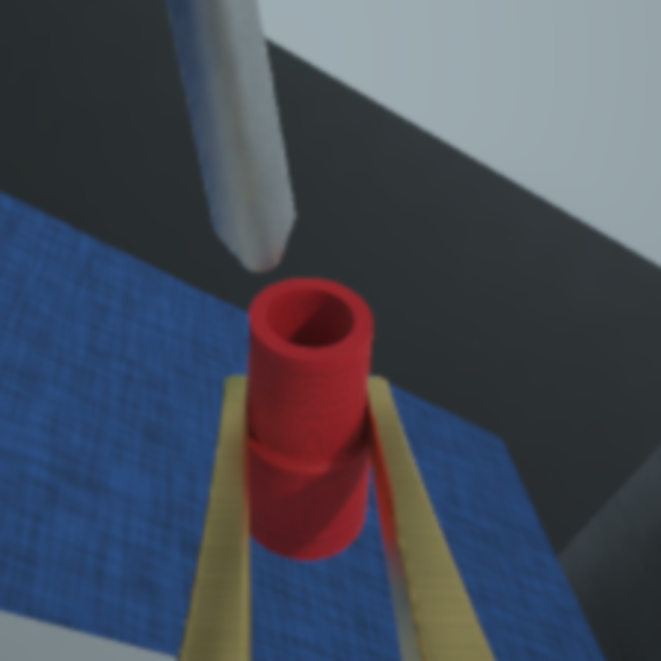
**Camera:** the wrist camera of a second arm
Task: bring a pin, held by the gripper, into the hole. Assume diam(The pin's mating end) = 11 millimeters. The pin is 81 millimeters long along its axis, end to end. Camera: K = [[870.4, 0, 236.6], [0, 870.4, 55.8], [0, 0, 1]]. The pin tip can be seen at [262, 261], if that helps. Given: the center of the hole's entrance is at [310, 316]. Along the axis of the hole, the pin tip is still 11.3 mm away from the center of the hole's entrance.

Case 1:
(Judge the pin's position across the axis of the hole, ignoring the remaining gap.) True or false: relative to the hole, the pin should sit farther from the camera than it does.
True

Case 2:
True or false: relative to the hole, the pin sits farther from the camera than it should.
False

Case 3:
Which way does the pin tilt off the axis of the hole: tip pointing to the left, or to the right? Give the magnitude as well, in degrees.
right, 11°

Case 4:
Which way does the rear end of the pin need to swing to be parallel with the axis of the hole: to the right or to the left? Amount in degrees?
right, 11°

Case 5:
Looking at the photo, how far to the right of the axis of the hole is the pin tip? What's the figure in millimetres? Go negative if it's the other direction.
-7.1

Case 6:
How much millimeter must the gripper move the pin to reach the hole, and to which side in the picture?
7.1 mm to the right

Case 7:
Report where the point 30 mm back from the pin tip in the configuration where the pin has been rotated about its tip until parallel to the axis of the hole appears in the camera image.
[267, 59]

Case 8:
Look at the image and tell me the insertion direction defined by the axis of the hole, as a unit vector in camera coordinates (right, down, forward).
[-0.01, 0.92, 0.40]

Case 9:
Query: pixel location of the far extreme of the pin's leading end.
[263, 251]

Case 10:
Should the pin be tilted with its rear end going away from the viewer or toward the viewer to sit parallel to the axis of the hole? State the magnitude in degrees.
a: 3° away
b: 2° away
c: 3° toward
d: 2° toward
d

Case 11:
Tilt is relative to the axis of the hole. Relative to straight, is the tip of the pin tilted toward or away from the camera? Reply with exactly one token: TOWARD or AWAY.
TOWARD

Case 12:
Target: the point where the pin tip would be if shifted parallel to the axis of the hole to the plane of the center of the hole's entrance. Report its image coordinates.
[260, 326]

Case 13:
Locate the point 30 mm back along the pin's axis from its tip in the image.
[223, 59]
